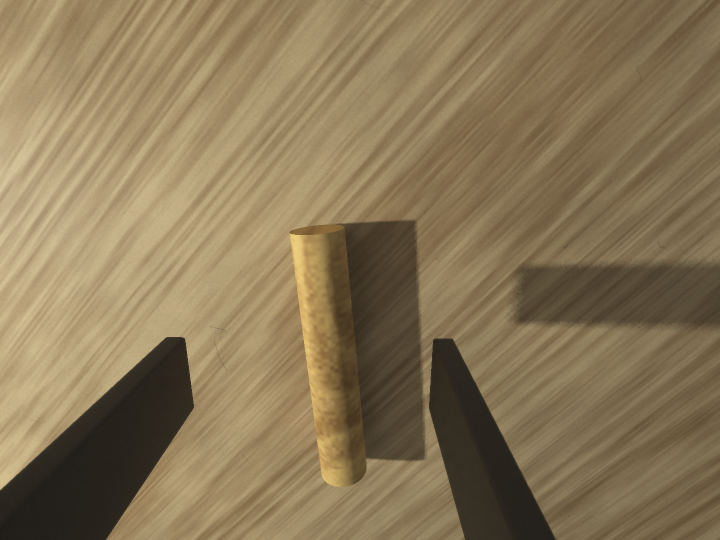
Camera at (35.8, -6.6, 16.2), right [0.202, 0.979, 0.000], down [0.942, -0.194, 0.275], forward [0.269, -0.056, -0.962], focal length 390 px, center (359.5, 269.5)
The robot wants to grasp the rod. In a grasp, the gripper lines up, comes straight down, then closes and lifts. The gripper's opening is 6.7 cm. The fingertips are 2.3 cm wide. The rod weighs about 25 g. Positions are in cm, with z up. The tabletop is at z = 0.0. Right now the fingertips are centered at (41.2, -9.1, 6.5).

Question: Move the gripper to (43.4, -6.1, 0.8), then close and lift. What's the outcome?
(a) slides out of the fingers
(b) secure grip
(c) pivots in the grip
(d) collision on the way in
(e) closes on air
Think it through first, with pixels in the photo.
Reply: Open fingertips: (329, 333) and (484, 334)
Their height above the table: 0.8 cm
Way in: a finger hits the rod at (324, 325).
Answer: d

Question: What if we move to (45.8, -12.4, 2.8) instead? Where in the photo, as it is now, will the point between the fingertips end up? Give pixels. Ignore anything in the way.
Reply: (269, 437)

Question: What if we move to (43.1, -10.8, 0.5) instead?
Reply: (300, 344)

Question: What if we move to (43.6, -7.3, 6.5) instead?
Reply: (389, 432)

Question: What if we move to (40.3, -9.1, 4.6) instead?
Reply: (311, 317)

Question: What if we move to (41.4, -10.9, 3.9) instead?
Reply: (272, 346)

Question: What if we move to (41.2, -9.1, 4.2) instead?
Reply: (319, 336)

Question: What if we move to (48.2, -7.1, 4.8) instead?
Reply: (415, 504)
